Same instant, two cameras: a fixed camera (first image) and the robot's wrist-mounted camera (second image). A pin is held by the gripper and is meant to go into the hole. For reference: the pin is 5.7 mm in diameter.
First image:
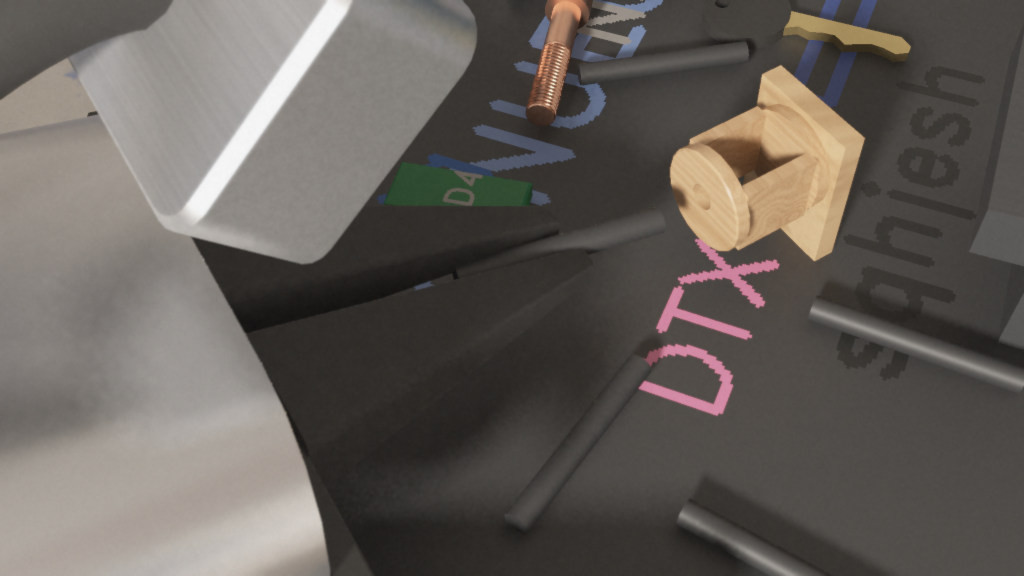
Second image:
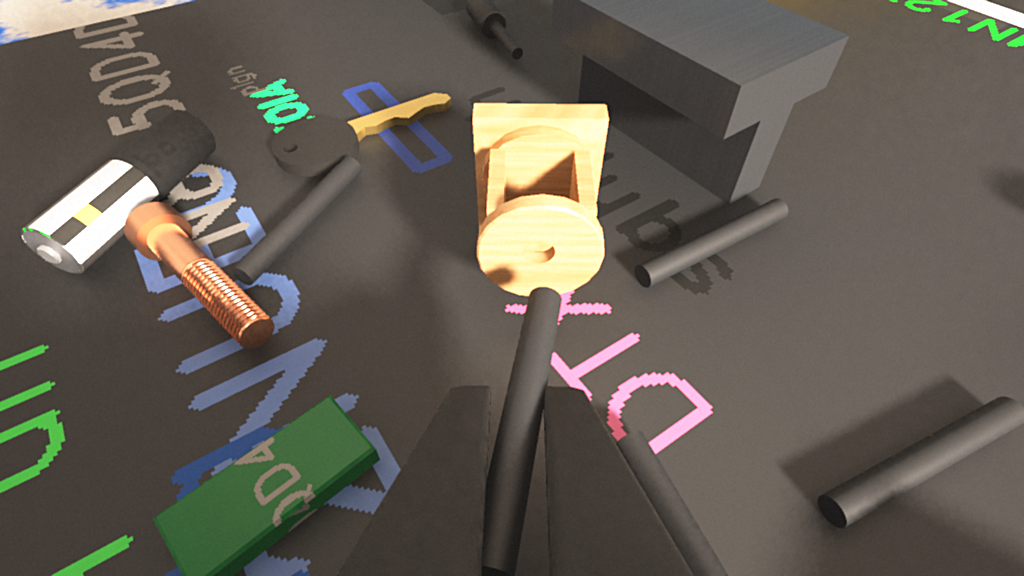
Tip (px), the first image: (659, 220)
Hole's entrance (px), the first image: (701, 196)
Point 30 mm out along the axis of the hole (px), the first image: (584, 256)
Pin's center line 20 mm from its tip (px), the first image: (571, 245)
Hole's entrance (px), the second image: (538, 252)
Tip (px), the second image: (545, 298)
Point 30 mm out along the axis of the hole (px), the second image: (542, 394)
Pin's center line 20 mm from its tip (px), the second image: (525, 395)
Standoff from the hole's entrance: 11.8 mm
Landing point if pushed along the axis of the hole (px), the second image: (543, 249)
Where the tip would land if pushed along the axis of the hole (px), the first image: (704, 197)

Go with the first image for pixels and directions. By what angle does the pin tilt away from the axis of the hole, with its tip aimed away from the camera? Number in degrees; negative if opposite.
-2

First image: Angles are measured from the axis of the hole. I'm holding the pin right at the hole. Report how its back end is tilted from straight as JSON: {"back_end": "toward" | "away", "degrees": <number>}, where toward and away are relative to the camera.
{"back_end": "away", "degrees": 2}

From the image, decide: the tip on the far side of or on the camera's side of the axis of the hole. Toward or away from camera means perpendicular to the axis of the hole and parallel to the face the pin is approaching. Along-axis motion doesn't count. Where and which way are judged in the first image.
Camera's side

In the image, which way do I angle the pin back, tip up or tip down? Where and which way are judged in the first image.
Tip up

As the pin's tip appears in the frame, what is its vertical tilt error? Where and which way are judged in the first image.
Tip tilted down
